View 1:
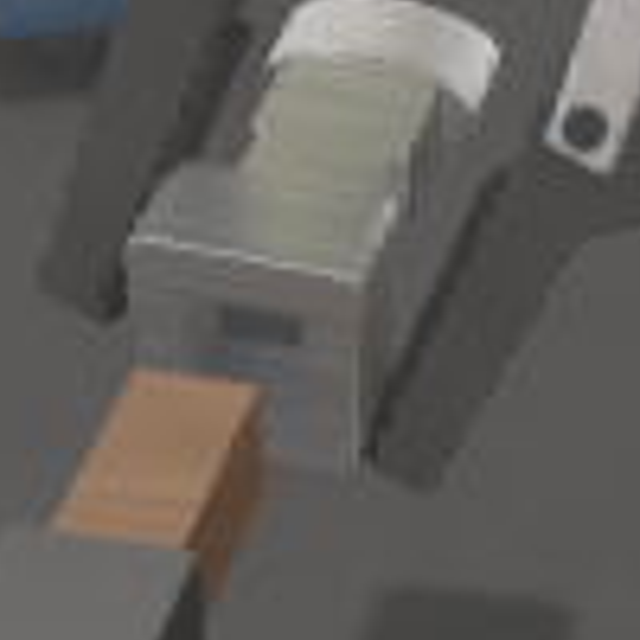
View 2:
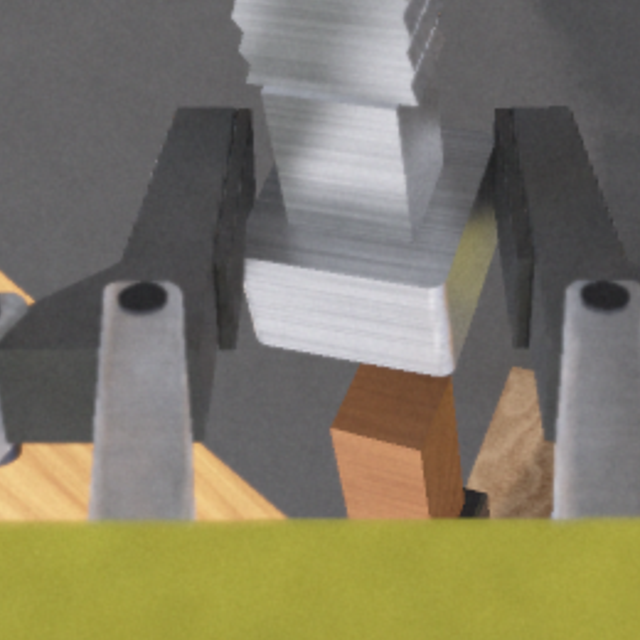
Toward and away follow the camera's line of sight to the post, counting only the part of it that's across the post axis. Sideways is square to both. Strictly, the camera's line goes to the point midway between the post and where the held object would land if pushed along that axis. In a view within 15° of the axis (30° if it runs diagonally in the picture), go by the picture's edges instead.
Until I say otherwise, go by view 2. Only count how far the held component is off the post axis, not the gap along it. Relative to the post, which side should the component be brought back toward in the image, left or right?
Left
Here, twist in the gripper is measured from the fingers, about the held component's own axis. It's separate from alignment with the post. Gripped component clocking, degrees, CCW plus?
-17°
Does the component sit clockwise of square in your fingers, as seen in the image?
Yes
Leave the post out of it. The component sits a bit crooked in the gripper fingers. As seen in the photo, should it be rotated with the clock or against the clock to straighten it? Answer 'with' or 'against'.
against
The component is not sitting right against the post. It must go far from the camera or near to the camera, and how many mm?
Near to the camera, by 3.7 mm.
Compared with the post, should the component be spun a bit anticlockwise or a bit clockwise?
clockwise
